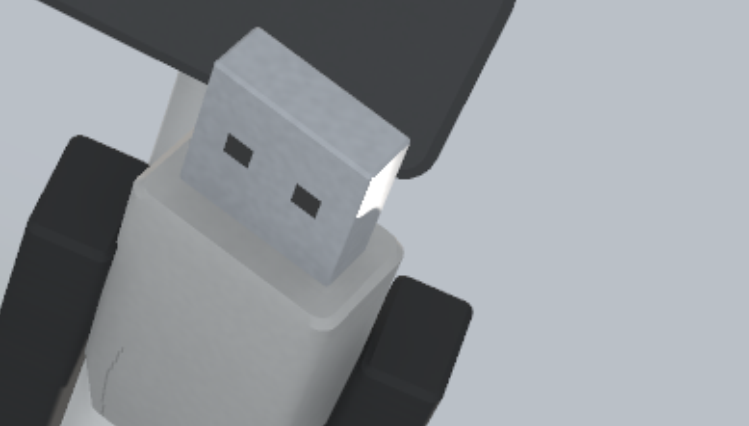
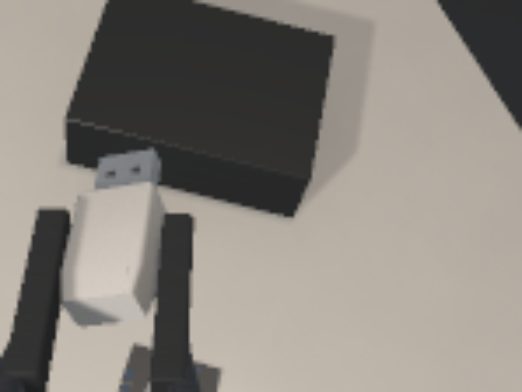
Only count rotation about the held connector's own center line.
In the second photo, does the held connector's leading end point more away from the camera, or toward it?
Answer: away
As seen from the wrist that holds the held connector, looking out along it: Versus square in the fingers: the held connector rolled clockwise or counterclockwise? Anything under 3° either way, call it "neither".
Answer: counterclockwise
